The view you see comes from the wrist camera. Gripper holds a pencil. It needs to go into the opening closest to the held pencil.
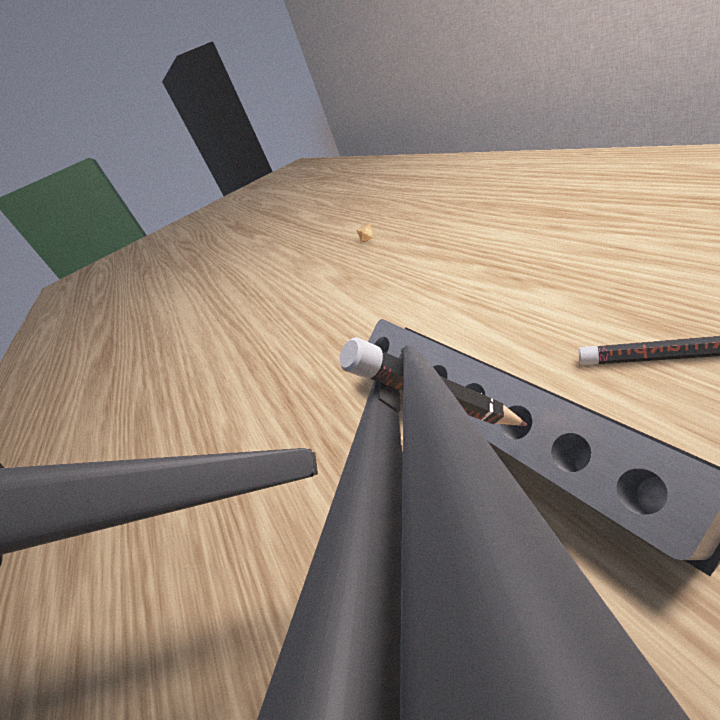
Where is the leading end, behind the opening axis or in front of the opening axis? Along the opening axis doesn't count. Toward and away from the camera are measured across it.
In front
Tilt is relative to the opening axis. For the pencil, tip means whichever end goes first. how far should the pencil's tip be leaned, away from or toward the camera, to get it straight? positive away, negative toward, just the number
+3°
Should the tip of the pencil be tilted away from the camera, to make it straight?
Yes
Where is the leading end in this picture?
[525, 424]
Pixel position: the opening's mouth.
[515, 422]
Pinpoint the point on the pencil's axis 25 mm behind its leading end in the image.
[491, 410]
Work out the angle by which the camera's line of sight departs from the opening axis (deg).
30
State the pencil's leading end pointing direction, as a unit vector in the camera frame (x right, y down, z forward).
[0.76, 0.30, 0.58]
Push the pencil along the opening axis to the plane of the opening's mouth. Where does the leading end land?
[532, 427]
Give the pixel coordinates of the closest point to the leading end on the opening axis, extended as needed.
[508, 419]
